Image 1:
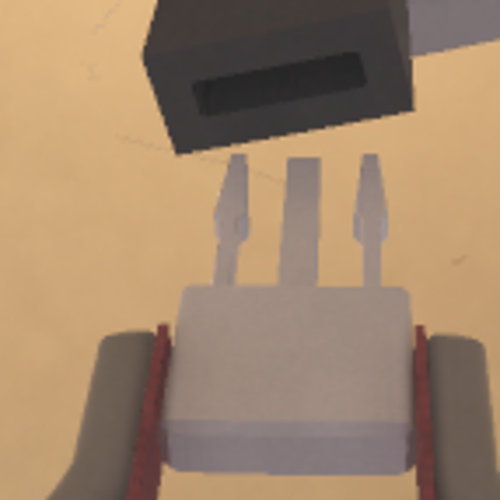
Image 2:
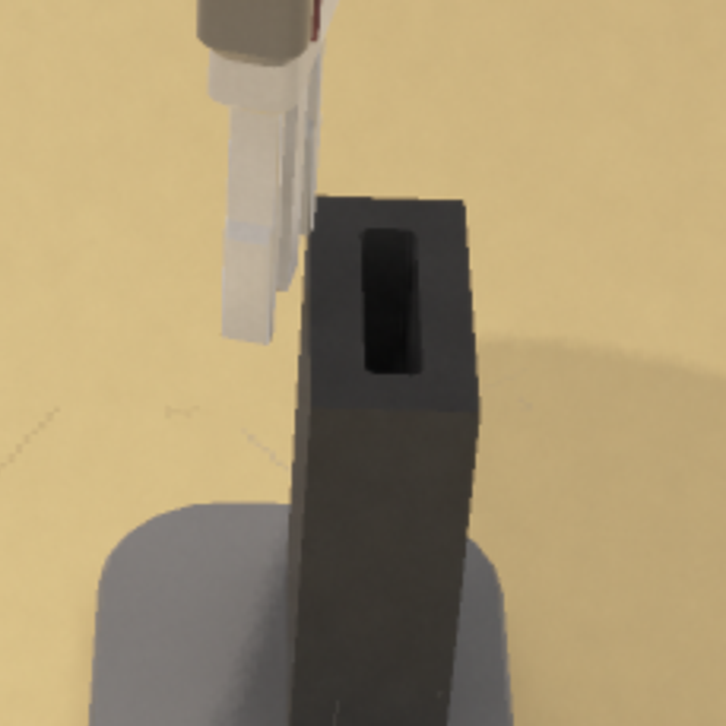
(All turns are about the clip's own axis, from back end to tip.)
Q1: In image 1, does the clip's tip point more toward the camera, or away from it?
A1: away

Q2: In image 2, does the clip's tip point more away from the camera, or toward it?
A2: away
